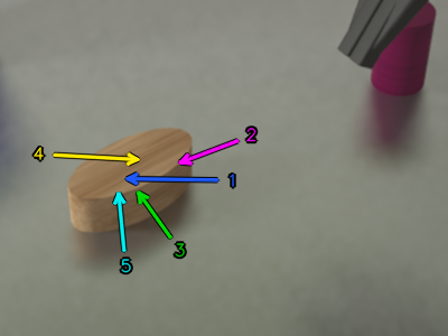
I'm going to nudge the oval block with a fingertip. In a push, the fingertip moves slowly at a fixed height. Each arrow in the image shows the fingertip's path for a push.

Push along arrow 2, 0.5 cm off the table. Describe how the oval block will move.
It slides along with almost no turn.
